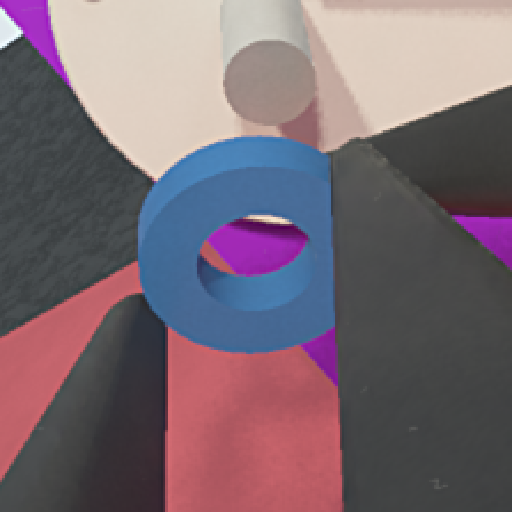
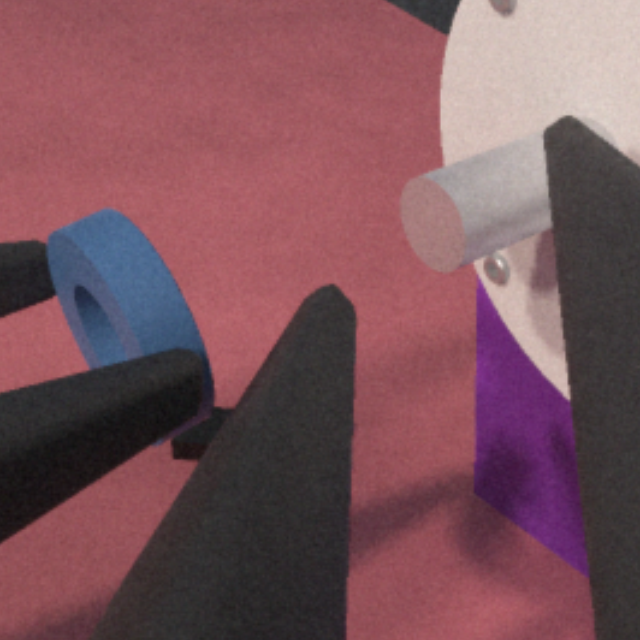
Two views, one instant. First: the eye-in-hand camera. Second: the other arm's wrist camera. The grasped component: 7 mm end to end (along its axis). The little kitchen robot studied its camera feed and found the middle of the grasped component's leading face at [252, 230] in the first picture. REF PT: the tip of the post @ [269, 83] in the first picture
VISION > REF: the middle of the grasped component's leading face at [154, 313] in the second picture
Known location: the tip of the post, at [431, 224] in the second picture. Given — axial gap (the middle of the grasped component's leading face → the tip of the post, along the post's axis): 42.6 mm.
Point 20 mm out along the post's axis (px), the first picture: [275, 134]
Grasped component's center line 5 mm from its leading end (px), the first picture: [255, 253]
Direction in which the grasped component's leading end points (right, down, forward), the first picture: [-0.08, -0.54, 0.84]
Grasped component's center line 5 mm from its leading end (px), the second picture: [120, 331]
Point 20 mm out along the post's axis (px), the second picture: [321, 269]
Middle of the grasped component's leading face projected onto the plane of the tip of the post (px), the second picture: [407, 213]
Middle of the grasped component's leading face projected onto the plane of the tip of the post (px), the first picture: [243, 104]
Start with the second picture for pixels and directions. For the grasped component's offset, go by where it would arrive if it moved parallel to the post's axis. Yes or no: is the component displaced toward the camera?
No
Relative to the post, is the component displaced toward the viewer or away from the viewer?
Away from the viewer
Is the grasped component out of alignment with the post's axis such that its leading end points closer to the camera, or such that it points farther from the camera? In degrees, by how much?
Closer, 7 degrees
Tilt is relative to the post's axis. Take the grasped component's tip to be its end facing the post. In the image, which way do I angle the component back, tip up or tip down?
Tip down
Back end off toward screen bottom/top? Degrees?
Toward screen bottom, 5°
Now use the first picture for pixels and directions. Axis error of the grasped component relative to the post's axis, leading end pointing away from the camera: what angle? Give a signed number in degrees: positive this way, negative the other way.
-8
